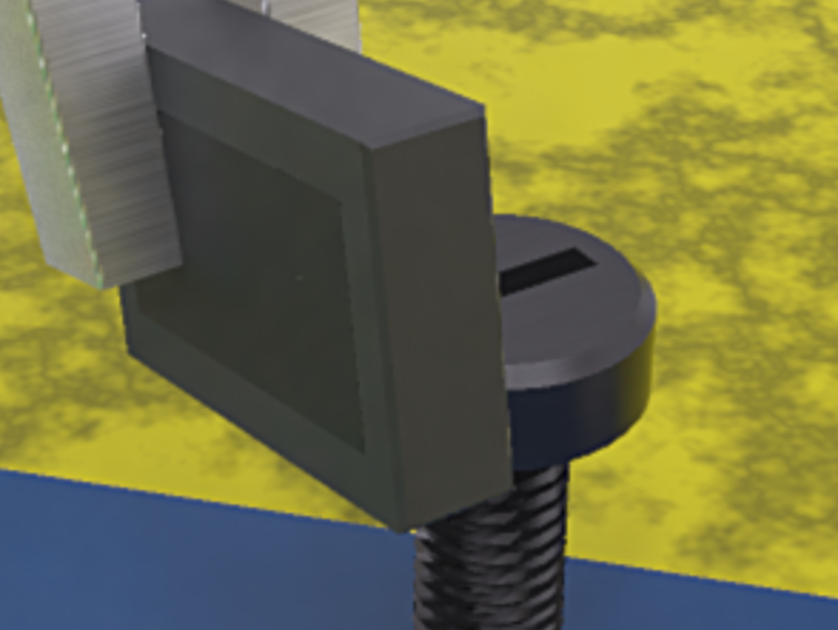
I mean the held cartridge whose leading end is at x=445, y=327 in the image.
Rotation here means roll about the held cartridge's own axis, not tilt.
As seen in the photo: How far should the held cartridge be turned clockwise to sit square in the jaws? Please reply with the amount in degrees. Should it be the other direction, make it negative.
-0.6
